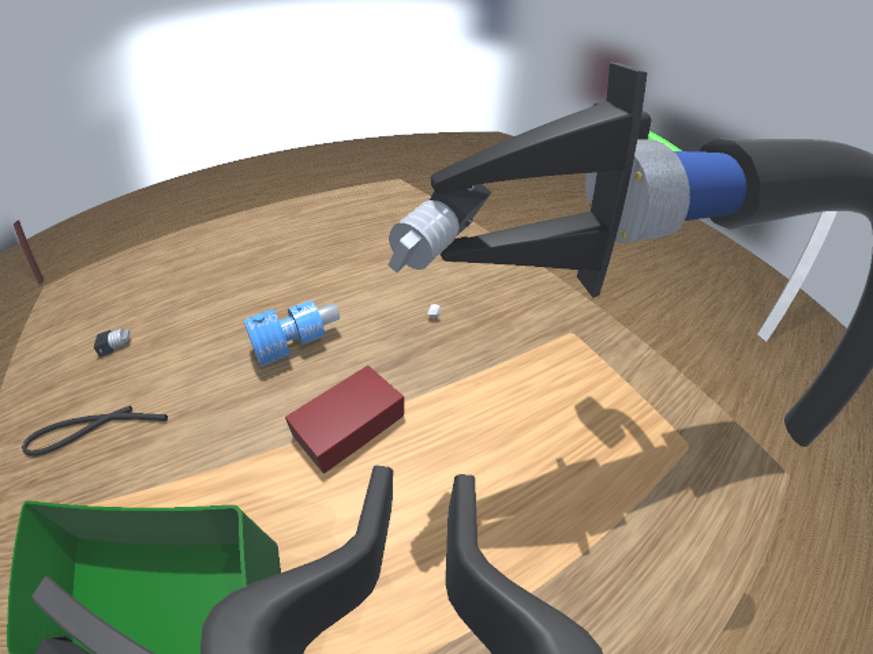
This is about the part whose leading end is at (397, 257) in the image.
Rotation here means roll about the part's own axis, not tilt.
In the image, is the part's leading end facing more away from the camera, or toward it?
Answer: toward
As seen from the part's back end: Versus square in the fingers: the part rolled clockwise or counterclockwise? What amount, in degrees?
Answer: 31° counterclockwise
